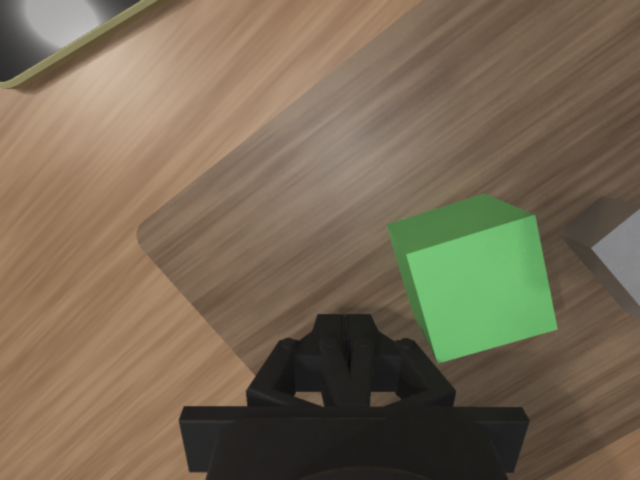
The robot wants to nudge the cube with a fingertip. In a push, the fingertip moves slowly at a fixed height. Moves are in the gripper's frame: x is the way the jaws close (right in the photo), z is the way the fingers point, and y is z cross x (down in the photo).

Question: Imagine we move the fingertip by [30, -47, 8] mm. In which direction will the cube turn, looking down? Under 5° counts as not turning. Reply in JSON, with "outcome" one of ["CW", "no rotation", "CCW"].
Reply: {"outcome": "CW"}
